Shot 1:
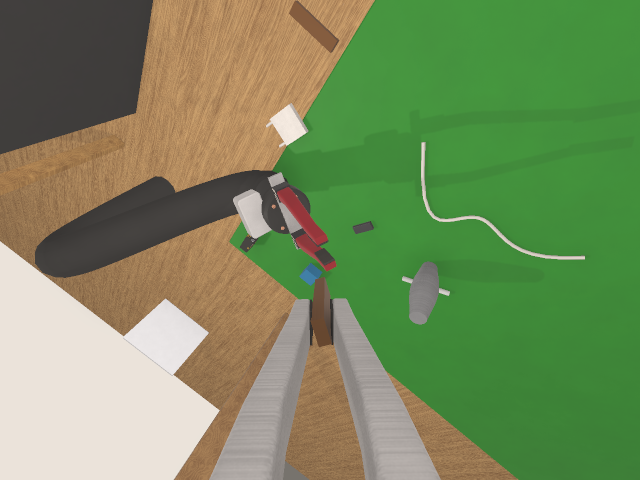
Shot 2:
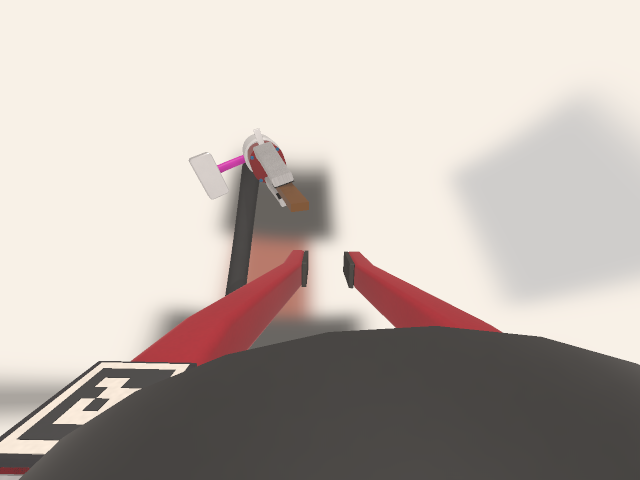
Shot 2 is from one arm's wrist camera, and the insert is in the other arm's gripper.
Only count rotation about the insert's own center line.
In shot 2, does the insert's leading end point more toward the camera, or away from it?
Toward

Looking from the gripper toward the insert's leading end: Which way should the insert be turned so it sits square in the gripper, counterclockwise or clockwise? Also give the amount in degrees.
Clockwise, 15 deg

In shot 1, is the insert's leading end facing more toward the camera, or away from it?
Away

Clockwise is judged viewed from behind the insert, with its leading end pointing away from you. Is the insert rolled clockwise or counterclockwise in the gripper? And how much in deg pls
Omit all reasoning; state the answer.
Counterclockwise, 15 deg

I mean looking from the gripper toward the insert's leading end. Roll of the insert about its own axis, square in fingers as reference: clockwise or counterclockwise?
Counterclockwise
